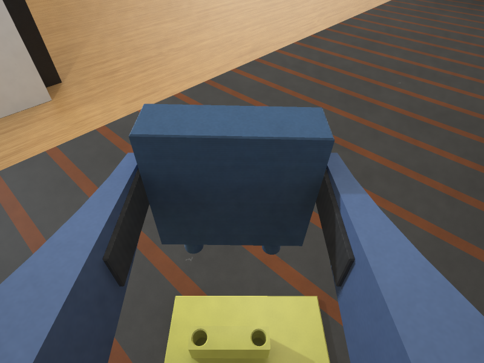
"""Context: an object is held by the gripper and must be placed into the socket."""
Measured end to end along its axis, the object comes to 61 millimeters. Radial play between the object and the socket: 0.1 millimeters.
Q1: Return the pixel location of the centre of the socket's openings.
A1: [229, 337]

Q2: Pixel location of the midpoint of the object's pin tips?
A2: [232, 246]

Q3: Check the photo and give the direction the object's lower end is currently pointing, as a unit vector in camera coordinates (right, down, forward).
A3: [-0.02, 0.71, 0.70]

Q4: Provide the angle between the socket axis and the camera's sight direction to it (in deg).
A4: 17°

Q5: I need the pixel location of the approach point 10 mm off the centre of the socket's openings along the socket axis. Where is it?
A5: [228, 331]

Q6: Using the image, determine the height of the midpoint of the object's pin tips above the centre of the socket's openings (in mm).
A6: 65 mm

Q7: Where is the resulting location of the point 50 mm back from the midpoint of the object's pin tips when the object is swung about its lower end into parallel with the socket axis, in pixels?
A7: [230, 151]

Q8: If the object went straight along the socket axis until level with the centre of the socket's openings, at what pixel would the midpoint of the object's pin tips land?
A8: [234, 310]

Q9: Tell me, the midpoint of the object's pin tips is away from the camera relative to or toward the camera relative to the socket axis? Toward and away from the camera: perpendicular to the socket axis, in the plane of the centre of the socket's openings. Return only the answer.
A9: Away

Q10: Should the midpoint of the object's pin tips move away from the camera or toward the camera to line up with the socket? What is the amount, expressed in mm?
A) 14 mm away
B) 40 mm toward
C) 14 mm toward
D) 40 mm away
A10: C

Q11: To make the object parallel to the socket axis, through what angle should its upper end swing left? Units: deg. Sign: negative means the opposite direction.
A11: 1
